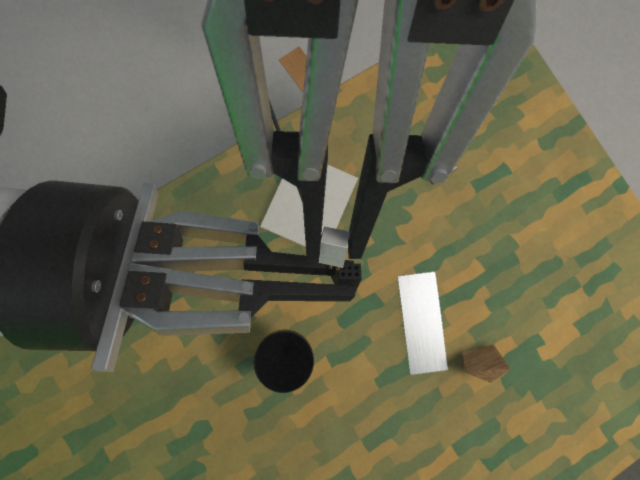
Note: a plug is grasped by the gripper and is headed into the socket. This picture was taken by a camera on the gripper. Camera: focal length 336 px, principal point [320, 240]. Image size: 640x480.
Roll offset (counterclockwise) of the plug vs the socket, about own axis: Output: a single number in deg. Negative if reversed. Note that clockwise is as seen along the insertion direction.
-12.9
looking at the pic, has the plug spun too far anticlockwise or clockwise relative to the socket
clockwise
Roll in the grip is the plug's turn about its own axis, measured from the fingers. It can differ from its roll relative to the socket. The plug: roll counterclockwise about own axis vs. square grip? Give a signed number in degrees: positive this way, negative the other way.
-12.9
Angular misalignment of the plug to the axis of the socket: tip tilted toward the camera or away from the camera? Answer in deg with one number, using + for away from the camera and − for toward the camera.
-1.8
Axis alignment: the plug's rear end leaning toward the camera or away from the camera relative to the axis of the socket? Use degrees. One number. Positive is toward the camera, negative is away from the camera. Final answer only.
-1.8
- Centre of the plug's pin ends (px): [331, 264]
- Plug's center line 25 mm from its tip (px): [335, 240]
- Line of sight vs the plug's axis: 24.8 degrees
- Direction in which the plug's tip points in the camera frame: [-0.03, 0.48, 0.88]
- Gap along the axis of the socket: 6.7 mm
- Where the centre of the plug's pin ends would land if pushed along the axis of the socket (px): [330, 269]
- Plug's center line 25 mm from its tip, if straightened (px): [336, 242]
